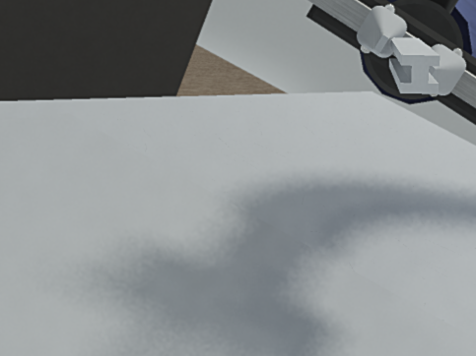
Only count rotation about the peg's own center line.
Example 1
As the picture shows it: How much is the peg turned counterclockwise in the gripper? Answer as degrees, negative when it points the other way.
31
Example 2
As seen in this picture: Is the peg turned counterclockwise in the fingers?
Yes
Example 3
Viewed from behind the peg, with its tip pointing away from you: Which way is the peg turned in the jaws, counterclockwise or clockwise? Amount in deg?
31 degrees clockwise
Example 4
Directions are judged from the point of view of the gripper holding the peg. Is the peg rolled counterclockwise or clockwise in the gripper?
Clockwise
